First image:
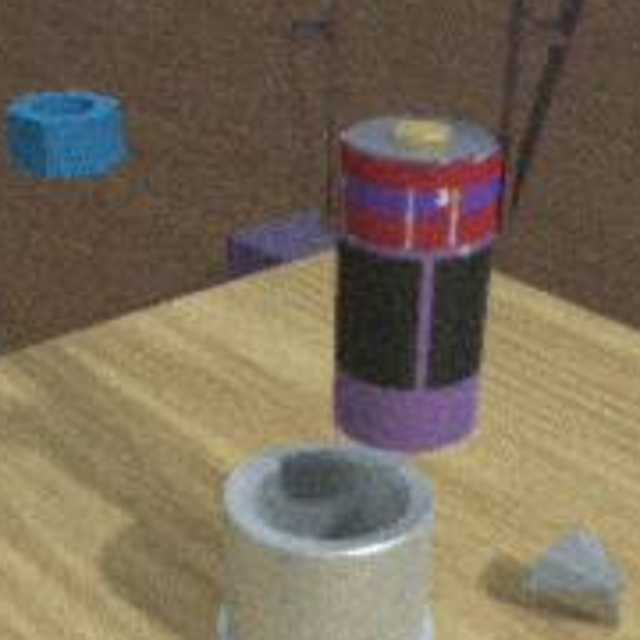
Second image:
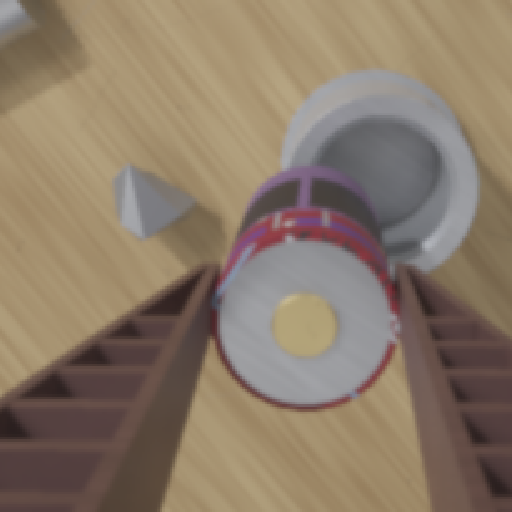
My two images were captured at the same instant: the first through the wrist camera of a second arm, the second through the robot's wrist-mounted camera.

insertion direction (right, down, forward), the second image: [0.04, -0.20, 0.98]
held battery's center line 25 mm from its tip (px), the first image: x=411, y=287
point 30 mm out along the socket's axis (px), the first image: x=330, y=342
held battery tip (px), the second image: x=310, y=232
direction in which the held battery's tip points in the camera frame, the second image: [0.04, -0.20, 0.98]
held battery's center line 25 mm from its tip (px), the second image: x=308, y=270
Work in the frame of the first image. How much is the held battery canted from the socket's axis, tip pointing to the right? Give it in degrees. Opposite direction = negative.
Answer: 0
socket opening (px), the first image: x=327, y=492
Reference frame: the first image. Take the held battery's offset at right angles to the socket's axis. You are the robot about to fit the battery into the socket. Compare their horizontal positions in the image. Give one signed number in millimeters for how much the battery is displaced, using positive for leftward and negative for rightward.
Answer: -13.4 mm
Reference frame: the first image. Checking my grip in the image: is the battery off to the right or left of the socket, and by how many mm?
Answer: Right, 13.4 mm
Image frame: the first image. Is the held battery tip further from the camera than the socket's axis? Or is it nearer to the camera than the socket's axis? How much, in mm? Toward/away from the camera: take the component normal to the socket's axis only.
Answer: 6.8 mm further
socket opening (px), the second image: x=381, y=191
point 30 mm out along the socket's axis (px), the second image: x=391, y=228
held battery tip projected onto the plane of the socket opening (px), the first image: x=400, y=476
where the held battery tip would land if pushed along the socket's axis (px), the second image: x=311, y=217
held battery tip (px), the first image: x=403, y=417
